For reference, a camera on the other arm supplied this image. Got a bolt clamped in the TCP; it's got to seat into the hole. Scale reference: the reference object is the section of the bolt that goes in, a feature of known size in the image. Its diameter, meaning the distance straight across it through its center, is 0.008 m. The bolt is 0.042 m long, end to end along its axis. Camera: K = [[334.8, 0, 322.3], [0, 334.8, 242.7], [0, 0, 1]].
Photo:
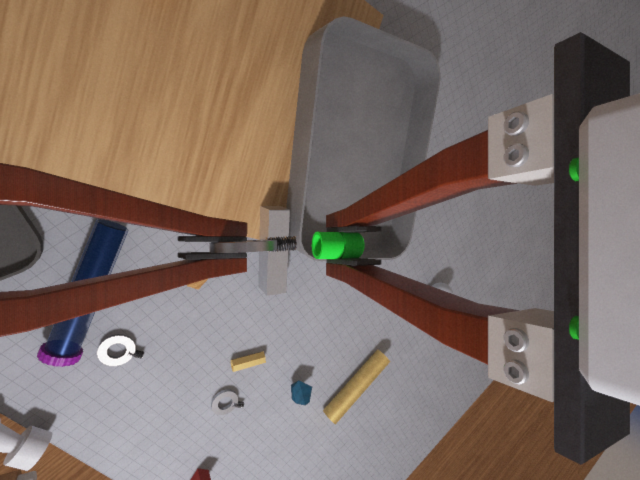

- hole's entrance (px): (316, 245)
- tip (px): (295, 243)
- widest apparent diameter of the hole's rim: 18 px
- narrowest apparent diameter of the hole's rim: 7 px
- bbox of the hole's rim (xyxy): [313, 236, 320, 254]
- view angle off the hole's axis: 66.7°
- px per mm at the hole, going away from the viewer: 0.8
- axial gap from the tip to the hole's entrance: 7.8 mm
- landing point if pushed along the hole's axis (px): (309, 243)
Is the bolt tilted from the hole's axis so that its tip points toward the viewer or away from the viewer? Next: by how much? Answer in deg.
7.8° toward
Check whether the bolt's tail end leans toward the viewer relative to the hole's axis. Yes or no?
no
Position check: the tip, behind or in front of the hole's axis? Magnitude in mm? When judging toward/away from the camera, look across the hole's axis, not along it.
9.6 mm behind
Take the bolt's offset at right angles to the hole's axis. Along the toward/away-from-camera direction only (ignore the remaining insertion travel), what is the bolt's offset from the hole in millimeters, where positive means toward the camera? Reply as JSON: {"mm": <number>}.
{"mm": -9.6}
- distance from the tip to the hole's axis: 9.7 mm
